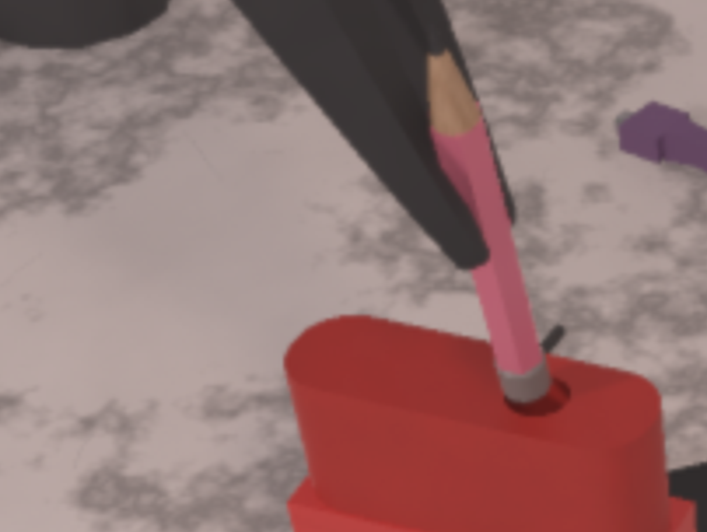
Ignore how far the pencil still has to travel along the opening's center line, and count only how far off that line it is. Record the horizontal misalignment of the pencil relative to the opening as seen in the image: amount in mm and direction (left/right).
2 mm left

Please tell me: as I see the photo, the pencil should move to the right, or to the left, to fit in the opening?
To the right

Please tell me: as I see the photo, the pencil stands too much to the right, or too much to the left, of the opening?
Too much to the left

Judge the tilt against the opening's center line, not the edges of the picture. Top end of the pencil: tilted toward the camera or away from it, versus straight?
Toward

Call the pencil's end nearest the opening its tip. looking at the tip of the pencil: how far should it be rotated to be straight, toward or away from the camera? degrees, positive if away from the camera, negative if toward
-14°

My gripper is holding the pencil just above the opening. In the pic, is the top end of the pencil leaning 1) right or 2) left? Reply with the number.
2

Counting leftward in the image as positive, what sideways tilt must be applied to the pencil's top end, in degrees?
-5°

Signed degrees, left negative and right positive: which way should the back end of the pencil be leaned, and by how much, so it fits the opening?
+5°
